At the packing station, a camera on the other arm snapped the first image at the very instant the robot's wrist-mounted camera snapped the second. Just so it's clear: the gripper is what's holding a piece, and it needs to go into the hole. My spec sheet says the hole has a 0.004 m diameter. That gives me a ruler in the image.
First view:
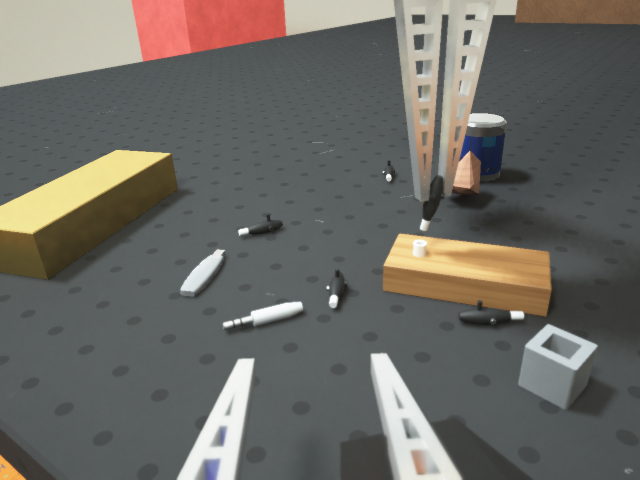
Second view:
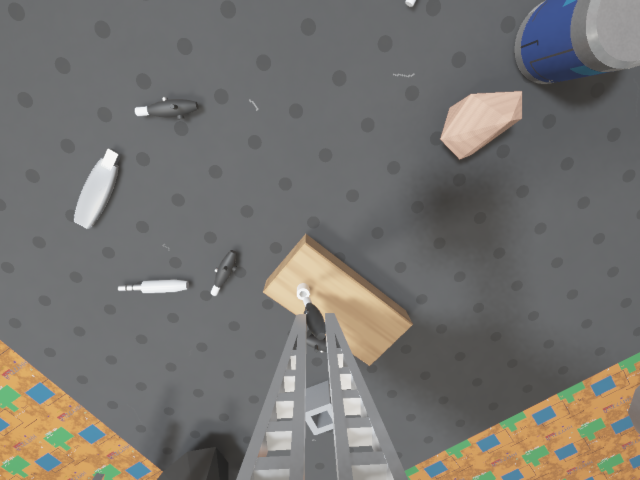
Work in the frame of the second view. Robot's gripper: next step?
Swing the piece's rear end 12° left and 3° towards the camera, pivoting on its tip. Shift the piece 0.0020 m left and 0.0008 m away from the camera. Then push it straight in.
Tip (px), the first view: (423, 229)
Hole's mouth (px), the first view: (420, 243)
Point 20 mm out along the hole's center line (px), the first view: (422, 206)
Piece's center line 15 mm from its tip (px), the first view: (431, 202)
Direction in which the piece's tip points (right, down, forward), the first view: [-0.18, 0.88, 0.43]
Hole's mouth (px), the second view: (303, 294)
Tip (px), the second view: (306, 299)
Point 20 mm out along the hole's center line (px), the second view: (302, 315)
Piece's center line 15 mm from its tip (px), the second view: (313, 317)
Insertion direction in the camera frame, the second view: [-0.03, -0.32, 0.95]
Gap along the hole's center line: 0.0070 m
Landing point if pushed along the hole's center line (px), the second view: (306, 292)
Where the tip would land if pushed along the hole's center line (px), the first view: (422, 241)
